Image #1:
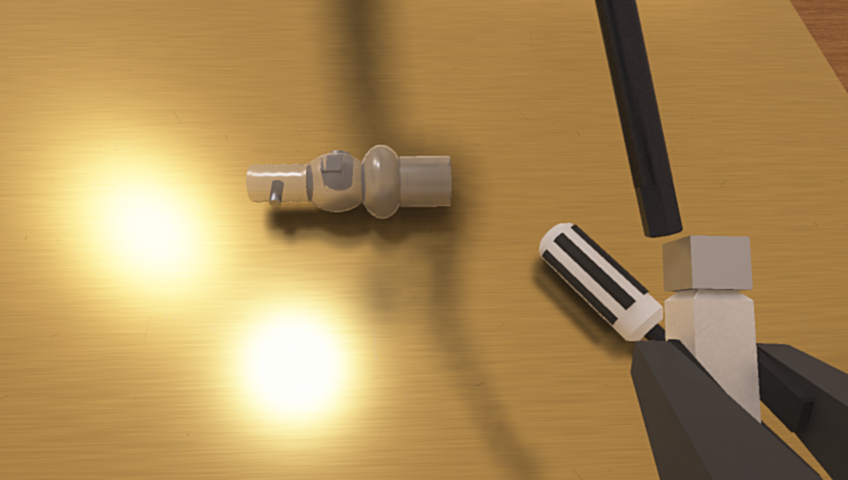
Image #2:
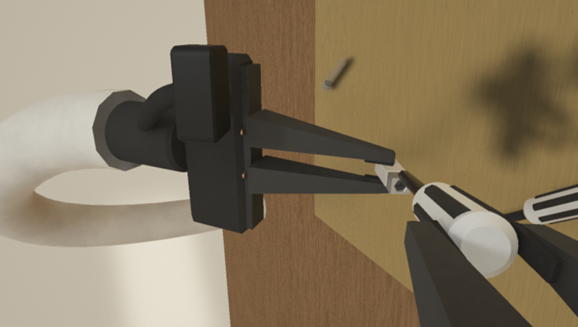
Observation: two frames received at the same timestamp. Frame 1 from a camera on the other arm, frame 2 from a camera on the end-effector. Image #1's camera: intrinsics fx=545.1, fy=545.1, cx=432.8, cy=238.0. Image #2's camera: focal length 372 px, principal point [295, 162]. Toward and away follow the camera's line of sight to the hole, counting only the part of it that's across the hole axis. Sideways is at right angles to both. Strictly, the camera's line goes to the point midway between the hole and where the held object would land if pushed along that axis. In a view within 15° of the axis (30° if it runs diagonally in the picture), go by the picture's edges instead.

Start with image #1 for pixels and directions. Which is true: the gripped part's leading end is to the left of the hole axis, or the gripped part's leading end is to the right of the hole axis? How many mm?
left, 7 mm

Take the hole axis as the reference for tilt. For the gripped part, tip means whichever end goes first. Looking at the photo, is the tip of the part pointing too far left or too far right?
It's pointing too far right.

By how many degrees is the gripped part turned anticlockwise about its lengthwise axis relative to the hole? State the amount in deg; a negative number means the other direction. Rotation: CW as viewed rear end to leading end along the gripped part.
-7

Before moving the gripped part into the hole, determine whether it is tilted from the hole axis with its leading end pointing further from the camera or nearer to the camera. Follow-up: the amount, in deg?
further, 16 degrees

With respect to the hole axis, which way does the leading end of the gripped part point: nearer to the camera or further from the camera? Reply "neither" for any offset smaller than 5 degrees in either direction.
further
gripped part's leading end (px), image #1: [663, 234]
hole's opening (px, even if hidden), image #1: [703, 240]
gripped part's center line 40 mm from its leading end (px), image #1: [621, 29]
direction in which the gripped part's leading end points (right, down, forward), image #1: [0.22, 0.97, 0.04]
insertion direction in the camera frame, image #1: [-0.02, 0.99, -0.15]
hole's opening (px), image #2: [401, 186]
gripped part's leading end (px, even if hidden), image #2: [403, 175]
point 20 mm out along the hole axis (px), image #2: [412, 201]
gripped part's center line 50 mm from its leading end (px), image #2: [421, 191]
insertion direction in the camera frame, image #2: [-0.05, -0.36, 0.93]
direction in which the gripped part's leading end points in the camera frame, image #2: [0.13, -0.11, 0.99]
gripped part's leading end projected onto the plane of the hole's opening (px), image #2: [403, 174]
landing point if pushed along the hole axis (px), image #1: [664, 239]
